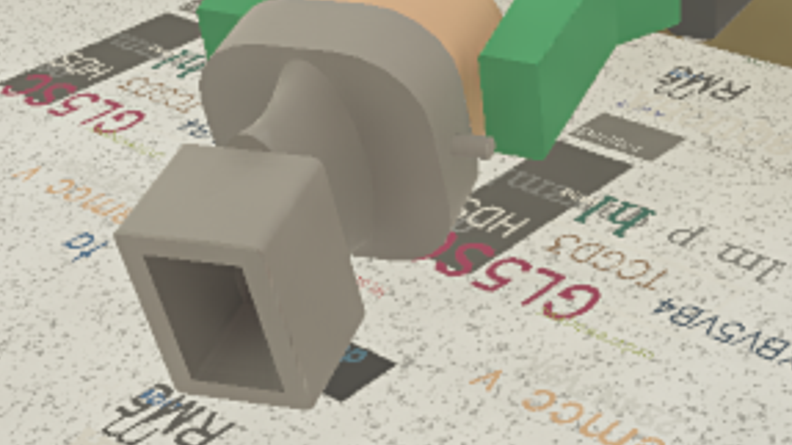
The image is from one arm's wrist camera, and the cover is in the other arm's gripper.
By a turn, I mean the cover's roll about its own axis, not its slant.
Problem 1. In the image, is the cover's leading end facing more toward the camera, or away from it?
toward
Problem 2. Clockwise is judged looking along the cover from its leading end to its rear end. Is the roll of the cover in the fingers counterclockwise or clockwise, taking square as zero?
counterclockwise
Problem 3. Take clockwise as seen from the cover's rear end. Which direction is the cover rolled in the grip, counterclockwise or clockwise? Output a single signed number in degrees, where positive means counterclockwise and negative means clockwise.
-4
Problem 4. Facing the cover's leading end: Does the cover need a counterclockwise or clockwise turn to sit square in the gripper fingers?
clockwise
